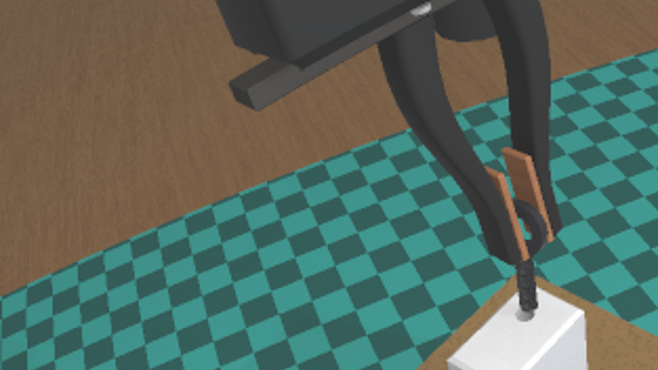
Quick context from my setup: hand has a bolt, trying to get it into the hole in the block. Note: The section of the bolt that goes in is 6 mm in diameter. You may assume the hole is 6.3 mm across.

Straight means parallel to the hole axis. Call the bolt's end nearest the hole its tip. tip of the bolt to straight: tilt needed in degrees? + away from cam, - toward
+12.6°

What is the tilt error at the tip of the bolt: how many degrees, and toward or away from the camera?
12.6° toward the camera
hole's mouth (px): (525, 314)
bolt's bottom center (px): (529, 307)
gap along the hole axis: 2.3 mm
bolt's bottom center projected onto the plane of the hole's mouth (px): (529, 312)
